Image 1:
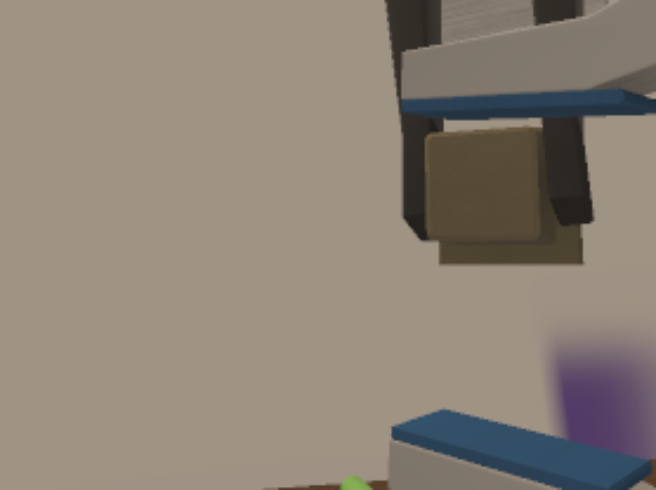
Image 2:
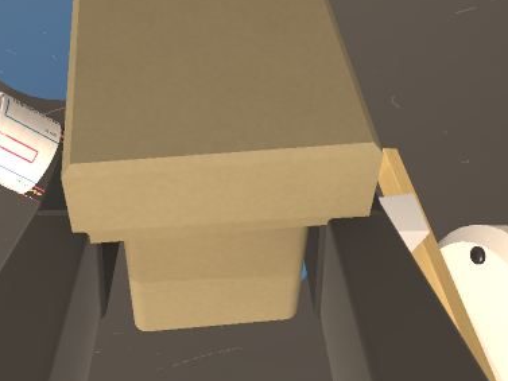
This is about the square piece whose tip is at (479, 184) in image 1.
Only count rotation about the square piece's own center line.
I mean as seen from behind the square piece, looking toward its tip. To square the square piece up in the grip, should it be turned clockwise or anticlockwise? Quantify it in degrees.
Clockwise, 5.5°
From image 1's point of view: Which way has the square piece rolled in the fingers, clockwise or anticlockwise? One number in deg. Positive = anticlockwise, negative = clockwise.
-5.5
